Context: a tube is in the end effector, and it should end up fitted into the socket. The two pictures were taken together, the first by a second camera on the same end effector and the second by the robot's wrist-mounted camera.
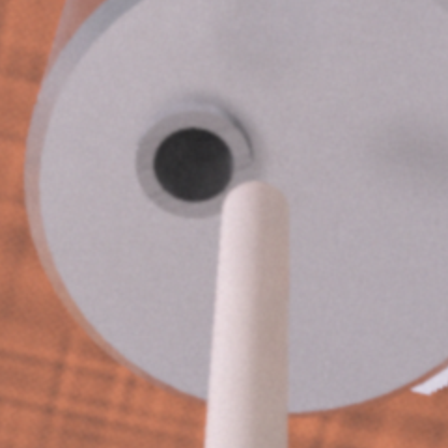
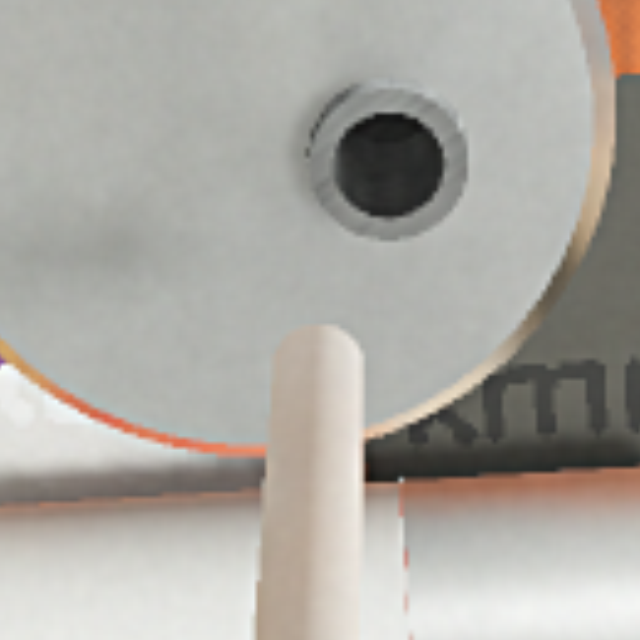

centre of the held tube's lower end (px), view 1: [256, 212]
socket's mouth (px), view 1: [193, 165]
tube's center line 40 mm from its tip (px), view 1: [247, 425]
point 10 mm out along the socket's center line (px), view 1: [189, 204]
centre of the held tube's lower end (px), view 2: [317, 364]
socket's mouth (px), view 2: [388, 165]
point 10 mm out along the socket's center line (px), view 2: [389, 214]
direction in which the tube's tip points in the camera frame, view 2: [0.04, -0.50, 0.87]
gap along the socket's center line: 0.0219 m
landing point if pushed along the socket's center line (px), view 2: [322, 247]
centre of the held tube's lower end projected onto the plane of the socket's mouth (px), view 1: [259, 123]
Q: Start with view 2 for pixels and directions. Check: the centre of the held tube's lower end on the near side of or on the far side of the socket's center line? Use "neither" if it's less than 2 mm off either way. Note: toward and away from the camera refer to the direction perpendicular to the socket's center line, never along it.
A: far side
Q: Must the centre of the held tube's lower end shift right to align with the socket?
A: yes
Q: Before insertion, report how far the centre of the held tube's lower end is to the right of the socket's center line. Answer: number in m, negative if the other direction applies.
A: -0.0049
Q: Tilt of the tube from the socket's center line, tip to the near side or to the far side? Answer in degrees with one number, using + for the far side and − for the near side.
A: 0
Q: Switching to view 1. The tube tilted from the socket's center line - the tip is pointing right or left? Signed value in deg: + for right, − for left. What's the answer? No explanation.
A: 0
